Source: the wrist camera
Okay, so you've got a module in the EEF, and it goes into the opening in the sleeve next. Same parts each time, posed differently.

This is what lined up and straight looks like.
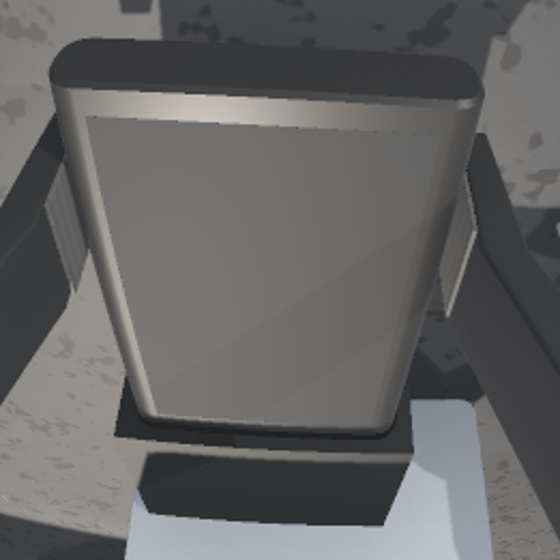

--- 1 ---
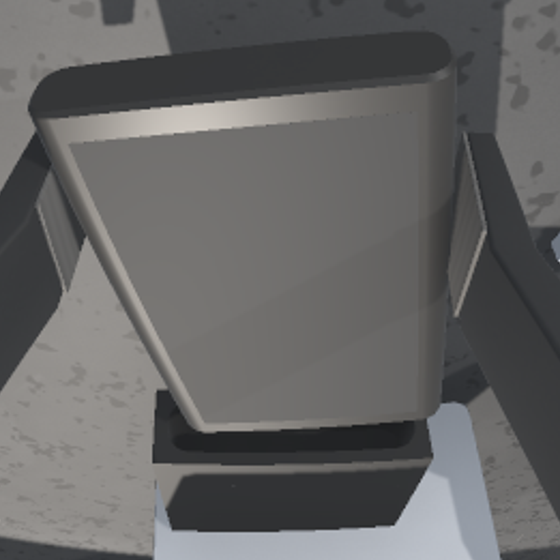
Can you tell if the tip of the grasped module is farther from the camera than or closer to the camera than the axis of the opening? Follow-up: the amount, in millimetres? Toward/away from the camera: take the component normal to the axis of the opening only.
0.3 mm closer
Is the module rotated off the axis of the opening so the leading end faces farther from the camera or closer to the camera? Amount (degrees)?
2.3° farther
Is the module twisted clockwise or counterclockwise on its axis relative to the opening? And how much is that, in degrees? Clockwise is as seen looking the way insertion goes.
3.1° clockwise
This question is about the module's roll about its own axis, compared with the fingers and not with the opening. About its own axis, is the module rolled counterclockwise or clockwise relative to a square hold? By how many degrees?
1.9° counterclockwise
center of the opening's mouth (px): (292, 426)
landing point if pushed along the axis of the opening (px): (307, 430)

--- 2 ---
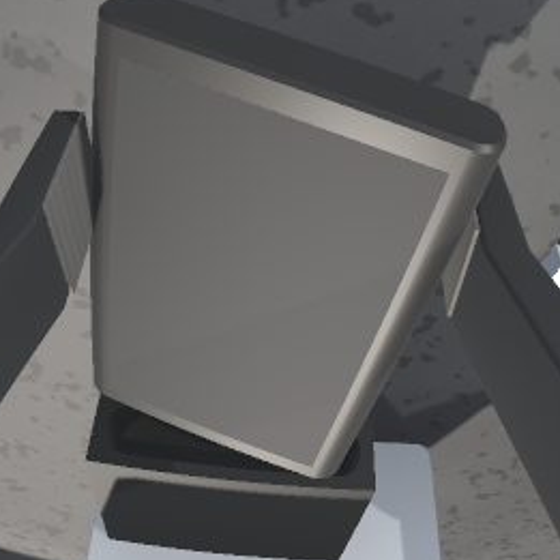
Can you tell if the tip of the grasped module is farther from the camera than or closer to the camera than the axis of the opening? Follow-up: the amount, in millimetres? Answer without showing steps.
0.2 mm closer
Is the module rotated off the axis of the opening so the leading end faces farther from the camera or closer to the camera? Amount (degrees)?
0.1° farther
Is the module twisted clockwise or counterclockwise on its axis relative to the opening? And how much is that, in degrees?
15.2° clockwise
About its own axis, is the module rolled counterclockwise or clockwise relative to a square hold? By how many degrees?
15.0° clockwise
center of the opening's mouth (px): (233, 442)
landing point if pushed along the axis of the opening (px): (214, 441)

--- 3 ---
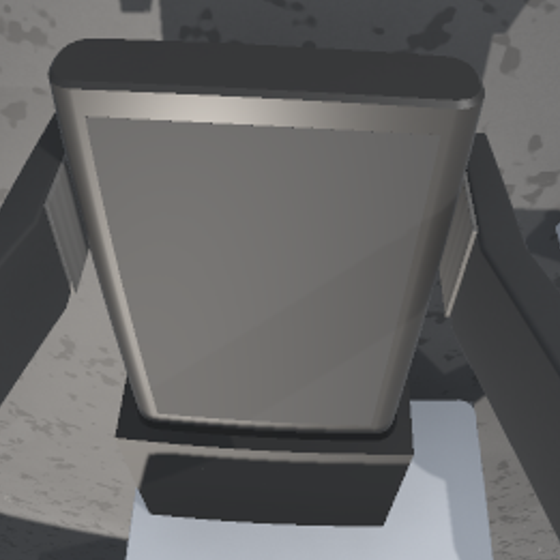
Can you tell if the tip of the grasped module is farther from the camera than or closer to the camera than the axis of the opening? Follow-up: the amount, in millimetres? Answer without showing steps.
0.0 mm
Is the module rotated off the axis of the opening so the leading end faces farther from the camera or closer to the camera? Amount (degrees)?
0.1° farther
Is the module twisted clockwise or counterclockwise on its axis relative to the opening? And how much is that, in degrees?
0.0°
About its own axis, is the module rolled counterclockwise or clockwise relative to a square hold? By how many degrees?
0.0°
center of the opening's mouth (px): (265, 410)
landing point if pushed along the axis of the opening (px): (265, 411)

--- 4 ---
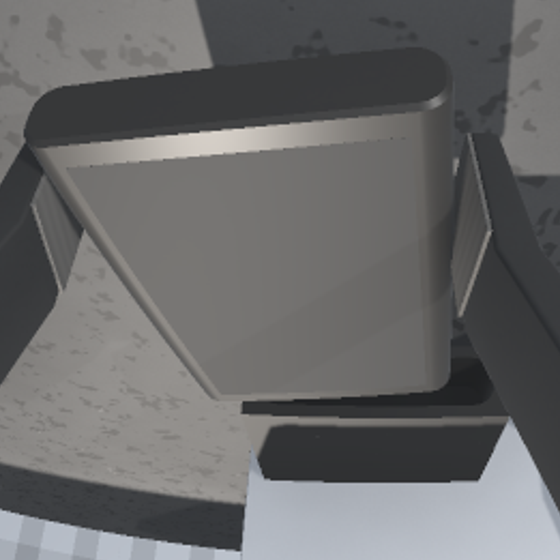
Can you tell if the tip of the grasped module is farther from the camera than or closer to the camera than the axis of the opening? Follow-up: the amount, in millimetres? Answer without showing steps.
4.6 mm closer
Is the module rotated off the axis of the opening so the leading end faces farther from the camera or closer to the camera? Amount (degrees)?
4.2° farther
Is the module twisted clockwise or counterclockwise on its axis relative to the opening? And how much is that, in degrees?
1.9° counterclockwise
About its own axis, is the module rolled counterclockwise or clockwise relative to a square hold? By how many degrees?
0.8° counterclockwise
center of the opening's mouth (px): (376, 381)
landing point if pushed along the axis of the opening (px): (326, 399)
